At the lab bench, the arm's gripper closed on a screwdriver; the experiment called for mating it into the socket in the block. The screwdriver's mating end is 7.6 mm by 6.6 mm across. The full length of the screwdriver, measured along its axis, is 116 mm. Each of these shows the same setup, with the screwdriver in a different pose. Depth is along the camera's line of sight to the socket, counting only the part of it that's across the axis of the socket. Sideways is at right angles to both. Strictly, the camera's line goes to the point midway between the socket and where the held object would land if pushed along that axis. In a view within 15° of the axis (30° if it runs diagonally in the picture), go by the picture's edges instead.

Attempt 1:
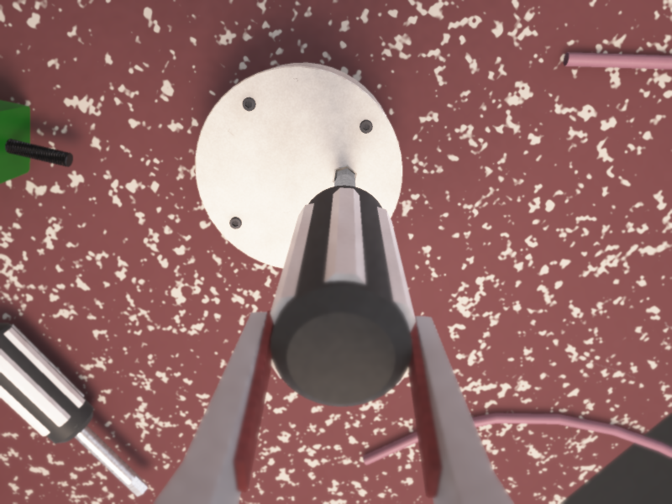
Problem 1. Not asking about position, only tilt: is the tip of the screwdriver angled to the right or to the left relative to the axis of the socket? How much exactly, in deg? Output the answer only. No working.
0 deg
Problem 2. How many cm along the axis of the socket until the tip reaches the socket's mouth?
Hard to tell when looking along the axis: roughly 0.00 to 0.90 cm. A look from the side would help.

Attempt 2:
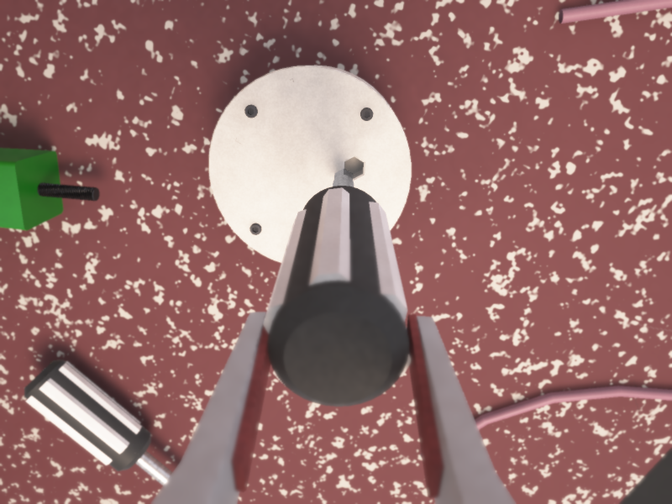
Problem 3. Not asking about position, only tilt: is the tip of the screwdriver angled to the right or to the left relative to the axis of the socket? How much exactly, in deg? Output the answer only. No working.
Left, 2 deg
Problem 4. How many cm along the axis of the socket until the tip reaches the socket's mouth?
Hard to tell when looking along the axis: roughly 0.00 to 1.30 cm. A look from the side would help.

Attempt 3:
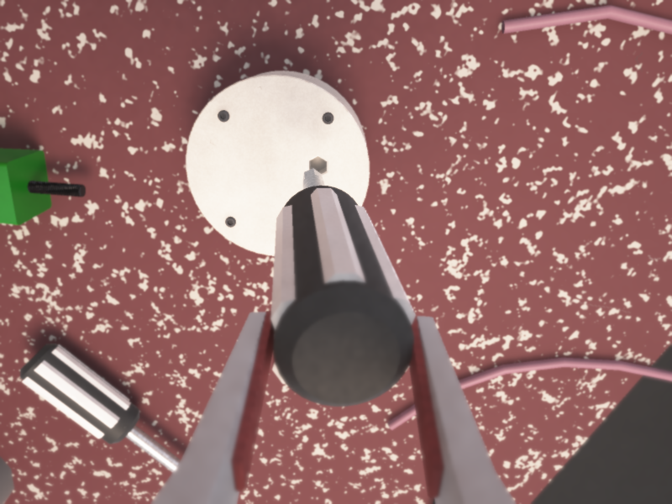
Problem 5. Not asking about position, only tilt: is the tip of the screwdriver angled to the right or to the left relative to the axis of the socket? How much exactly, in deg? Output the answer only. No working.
Left, 6 deg
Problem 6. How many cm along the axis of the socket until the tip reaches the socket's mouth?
Hard to tell when looking along the axis: roughly 1.20 to 3.50 cm. A look from the side would help.

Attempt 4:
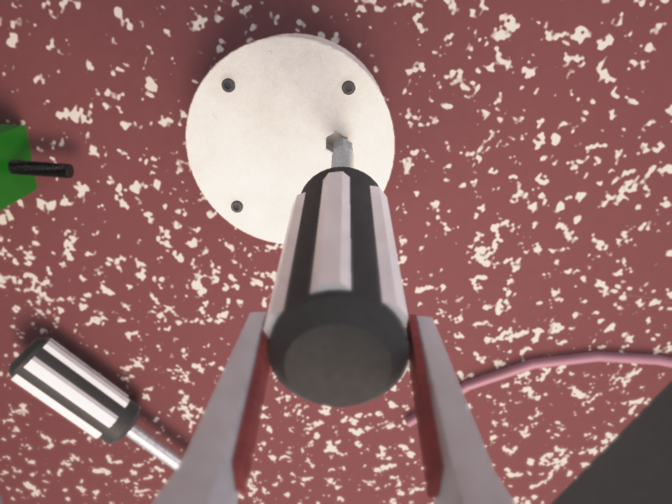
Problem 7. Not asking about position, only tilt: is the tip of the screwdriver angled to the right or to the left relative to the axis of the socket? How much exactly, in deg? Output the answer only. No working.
0 deg
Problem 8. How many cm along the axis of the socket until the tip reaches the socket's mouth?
Hard to tell when looking along the axis: roughly 0.00 to 1.20 cm. A look from the side would help.

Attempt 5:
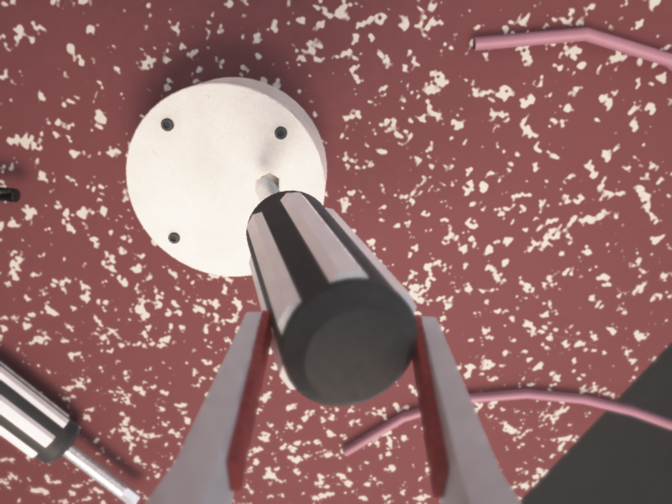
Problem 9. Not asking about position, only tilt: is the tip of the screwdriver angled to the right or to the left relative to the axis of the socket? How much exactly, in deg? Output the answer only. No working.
Left, 13 deg
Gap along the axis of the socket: 1.08 cm

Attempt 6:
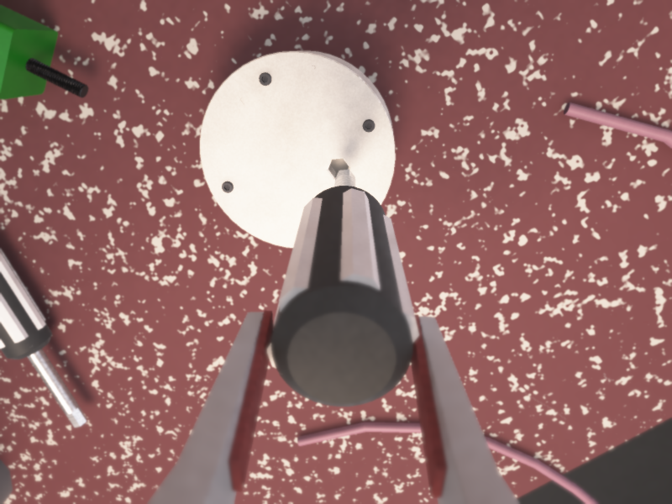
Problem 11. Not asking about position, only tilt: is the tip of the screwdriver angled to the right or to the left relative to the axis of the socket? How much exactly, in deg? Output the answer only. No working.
Left, 4 deg
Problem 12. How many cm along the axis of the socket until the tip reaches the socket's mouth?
Hard to tell when looking along the axis: roughly 0.00 to 2.10 cm. A look from the side would help.

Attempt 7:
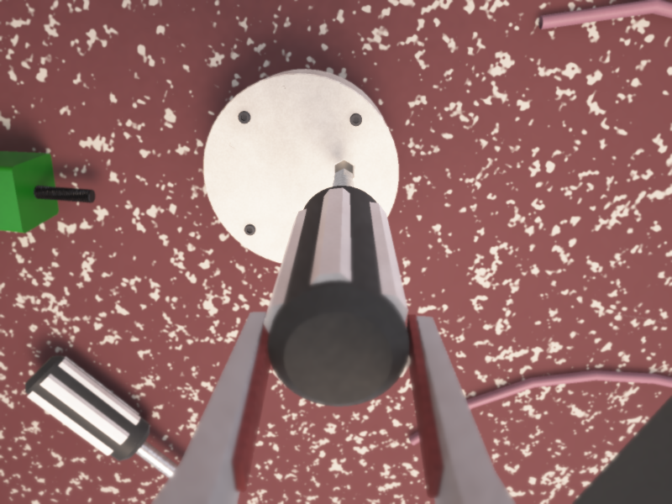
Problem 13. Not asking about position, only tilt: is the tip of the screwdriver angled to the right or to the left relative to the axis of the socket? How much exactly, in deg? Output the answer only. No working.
0 deg
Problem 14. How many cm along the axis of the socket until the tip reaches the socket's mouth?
Hard to tell when looking along the axis: roughly 0.00 to 2.00 cm. A look from the side would help.

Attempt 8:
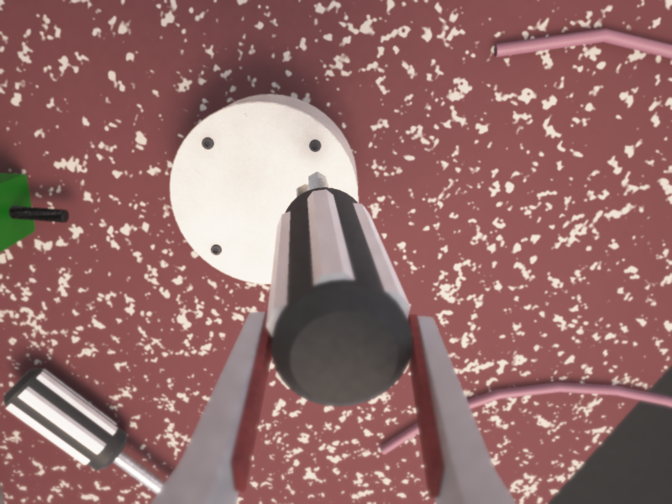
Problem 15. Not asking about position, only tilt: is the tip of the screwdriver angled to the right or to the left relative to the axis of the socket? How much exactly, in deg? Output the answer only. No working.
Left, 5 deg
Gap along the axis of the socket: 1.52 cm
